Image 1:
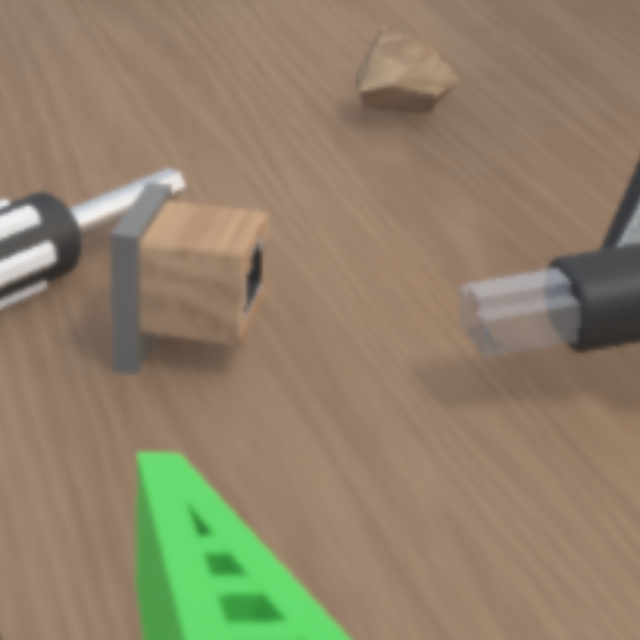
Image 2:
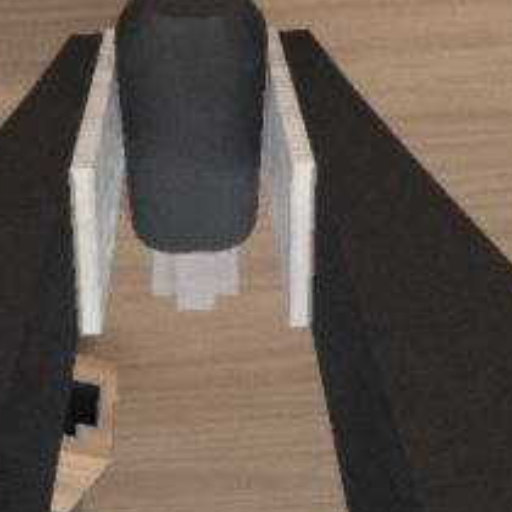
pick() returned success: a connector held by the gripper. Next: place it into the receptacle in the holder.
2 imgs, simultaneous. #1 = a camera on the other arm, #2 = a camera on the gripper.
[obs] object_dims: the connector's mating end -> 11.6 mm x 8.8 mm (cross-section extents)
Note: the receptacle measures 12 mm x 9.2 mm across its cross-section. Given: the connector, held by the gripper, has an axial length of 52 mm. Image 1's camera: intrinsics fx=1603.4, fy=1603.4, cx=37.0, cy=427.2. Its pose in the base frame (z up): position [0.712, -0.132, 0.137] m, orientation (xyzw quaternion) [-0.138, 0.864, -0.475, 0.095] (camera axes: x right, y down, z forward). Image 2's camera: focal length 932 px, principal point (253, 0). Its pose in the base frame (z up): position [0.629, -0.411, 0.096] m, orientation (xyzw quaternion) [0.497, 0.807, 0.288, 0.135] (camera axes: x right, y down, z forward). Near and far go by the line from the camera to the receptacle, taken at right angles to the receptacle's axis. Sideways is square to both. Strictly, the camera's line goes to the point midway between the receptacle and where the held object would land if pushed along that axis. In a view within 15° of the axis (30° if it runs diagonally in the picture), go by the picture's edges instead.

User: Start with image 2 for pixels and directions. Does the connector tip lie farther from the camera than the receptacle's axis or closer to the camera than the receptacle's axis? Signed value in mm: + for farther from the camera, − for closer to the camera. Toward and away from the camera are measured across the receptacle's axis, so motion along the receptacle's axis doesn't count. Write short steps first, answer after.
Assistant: Image 2: leading end at (195, 274), receptacle at (62, 398)
Image 1: leading end at (471, 322), receptacle at (254, 278)
Let g be the gap along the axis, d the offset away from image 2's camera, and s the offset to the right in image 2
s ≈ 4.7 mm
In image 2 it looks 22.5 mm out along the axis: 0.57 g + 0.82 d - 0.02 s = 22.5
In image 1 it looks 34.4 mm out along the axis: 0.98 g - 0.01 d - 0.18 s = 34.4
Solving: g = 36.0 mm, d = 2.5 mm
So: 2.5
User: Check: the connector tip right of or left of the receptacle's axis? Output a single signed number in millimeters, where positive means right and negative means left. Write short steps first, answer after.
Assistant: Leading end at (195, 274), receptacle at (62, 398)
Gap along the axis ≈ 35.8 mm
Pushed straight in, it lands at (95, 405)
Its miss has a component of 30.4 px right
Scale that way ≈ 6.43 px/mm
Offset = 30.4 / 6.43 = 4.7 mm
So: 4.7
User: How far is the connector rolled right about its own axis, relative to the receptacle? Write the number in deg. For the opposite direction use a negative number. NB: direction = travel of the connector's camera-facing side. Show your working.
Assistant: Across its leading end, its midline runs from (153, 275) to (237, 272)
Matched to the receptacle, that would run from (153, 274) to (237, 273)
So it's rolled about 1° right
So: 1
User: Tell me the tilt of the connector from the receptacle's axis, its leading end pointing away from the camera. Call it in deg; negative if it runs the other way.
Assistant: 19
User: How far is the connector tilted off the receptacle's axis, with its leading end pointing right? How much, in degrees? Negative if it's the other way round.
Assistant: 20
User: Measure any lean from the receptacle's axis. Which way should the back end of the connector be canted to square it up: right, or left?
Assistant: It should be canted right.
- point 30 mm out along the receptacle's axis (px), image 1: (438, 301)
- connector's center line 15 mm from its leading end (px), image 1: (564, 305)
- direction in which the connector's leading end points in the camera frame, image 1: [-0.98, 0.18, -0.04]
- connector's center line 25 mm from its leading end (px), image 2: (193, 161)
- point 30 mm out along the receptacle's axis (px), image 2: (141, 289)
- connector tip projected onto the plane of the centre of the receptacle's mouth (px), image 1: (246, 293)
